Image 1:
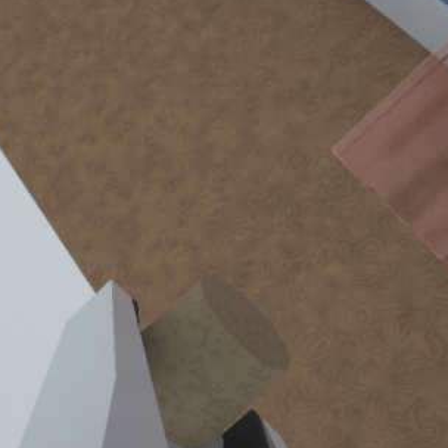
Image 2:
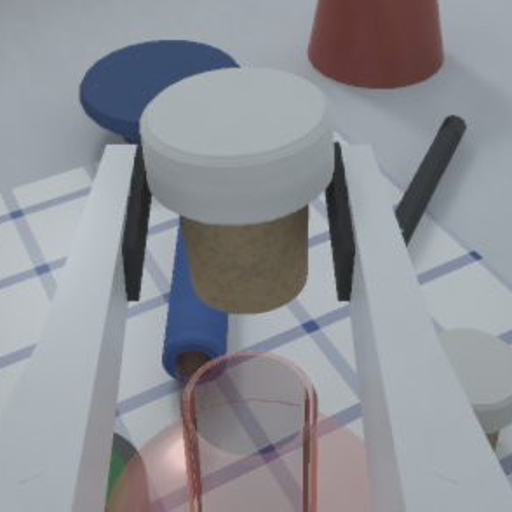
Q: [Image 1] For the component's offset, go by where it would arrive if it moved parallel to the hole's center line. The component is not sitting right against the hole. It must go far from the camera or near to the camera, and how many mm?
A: Near to the camera, by 1.4 mm.
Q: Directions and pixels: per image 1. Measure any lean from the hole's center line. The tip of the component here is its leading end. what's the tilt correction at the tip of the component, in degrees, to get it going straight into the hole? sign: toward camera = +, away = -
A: -5°
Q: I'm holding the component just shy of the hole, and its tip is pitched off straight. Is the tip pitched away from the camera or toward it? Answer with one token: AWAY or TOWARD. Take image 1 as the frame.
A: TOWARD
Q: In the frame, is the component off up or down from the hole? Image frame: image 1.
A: up
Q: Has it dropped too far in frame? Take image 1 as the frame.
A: No
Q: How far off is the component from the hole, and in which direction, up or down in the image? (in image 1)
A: 1.5 mm up
